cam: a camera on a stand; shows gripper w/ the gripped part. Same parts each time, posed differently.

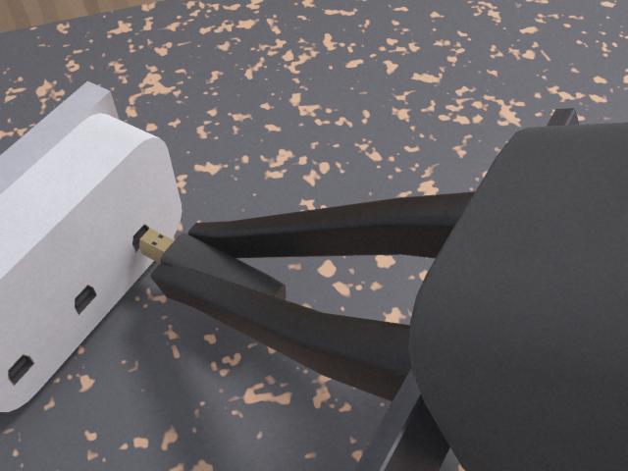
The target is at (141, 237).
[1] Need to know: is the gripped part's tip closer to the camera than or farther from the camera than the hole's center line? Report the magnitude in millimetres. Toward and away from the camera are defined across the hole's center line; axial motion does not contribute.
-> 0 mm

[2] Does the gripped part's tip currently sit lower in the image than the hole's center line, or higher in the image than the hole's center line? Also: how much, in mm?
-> 0 mm

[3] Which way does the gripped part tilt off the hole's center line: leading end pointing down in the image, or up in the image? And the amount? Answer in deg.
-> 0°

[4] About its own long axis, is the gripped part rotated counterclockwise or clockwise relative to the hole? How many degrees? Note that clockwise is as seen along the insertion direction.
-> 0°
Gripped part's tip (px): (146, 239)

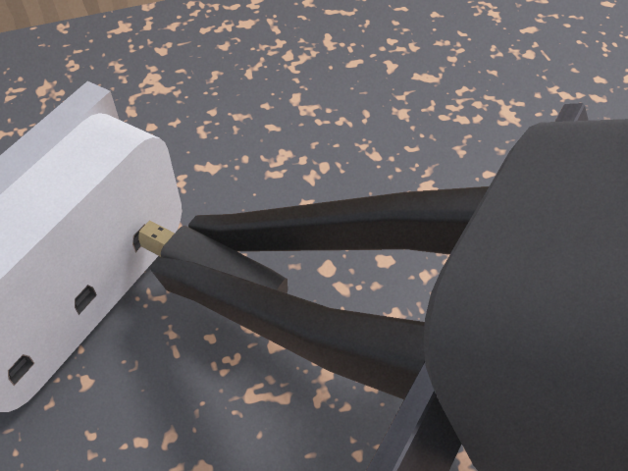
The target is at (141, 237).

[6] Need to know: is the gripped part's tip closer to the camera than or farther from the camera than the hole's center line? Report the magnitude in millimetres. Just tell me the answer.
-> Closer, 4 mm

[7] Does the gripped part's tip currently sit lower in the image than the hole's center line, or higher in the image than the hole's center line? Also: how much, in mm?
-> Higher, 2 mm

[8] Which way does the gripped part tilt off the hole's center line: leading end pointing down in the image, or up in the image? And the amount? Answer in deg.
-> 0°

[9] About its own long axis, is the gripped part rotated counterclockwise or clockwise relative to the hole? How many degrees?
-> 0°
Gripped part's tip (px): (145, 232)

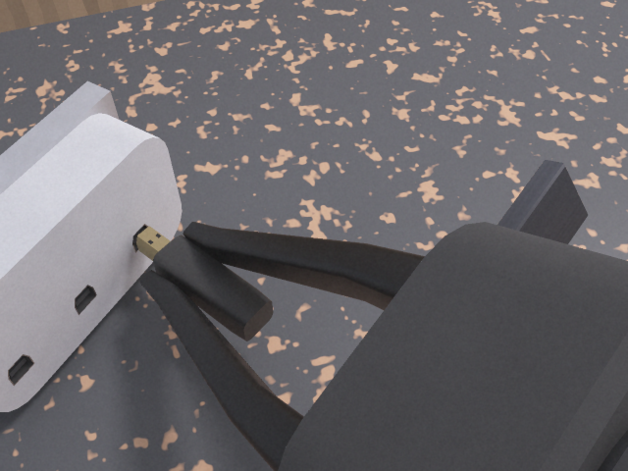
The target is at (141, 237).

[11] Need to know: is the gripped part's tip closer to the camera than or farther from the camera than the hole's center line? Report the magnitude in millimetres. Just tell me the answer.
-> Closer, 1 mm

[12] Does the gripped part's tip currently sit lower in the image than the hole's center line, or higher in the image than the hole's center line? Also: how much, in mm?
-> Higher, 1 mm

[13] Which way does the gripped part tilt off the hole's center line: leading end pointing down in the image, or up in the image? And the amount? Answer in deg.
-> Up, 8°

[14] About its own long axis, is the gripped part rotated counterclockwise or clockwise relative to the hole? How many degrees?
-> 0°
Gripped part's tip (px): (145, 236)

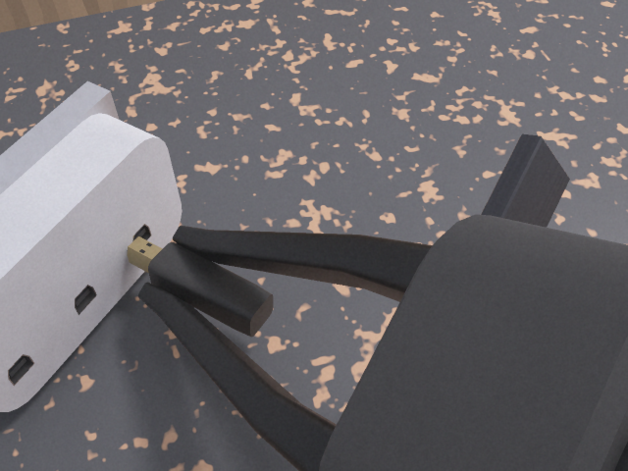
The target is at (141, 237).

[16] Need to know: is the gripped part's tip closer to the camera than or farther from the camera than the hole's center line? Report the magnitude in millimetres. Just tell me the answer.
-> Closer, 1 mm

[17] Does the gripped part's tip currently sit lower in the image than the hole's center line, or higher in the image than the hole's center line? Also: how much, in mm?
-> Lower, 4 mm

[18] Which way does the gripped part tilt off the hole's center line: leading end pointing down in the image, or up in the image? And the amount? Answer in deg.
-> 0°

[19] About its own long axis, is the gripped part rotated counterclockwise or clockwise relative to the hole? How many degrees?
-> Clockwise, 5°
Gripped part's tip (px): (134, 247)

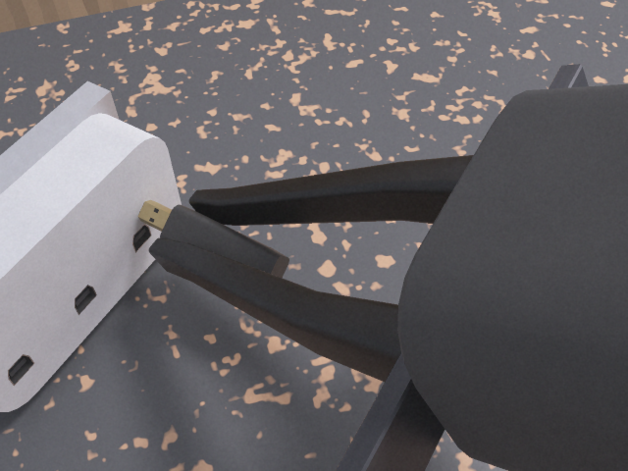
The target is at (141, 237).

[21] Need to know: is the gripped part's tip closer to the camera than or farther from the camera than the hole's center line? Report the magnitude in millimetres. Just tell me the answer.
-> Closer, 6 mm

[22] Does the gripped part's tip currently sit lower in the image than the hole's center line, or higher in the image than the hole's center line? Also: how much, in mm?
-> Higher, 9 mm

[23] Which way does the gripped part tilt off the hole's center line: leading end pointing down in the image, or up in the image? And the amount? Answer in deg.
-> 0°

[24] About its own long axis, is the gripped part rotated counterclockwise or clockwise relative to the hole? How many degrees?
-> Counterclockwise, 33°
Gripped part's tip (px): (146, 210)

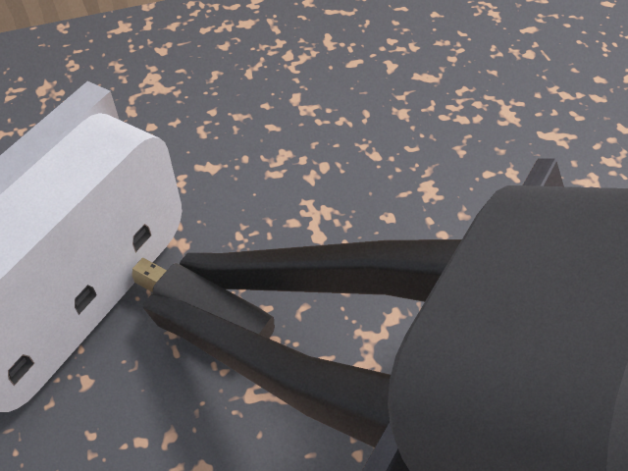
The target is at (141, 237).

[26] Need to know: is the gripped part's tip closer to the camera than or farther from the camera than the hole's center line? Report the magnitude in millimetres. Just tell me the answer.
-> Farther, 7 mm

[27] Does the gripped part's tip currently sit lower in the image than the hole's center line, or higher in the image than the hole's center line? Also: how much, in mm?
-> Lower, 10 mm

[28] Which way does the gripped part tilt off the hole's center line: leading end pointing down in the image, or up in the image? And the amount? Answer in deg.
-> Up, 1°

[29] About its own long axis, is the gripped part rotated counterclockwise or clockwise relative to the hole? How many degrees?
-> Counterclockwise, 1°
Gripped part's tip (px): (139, 268)
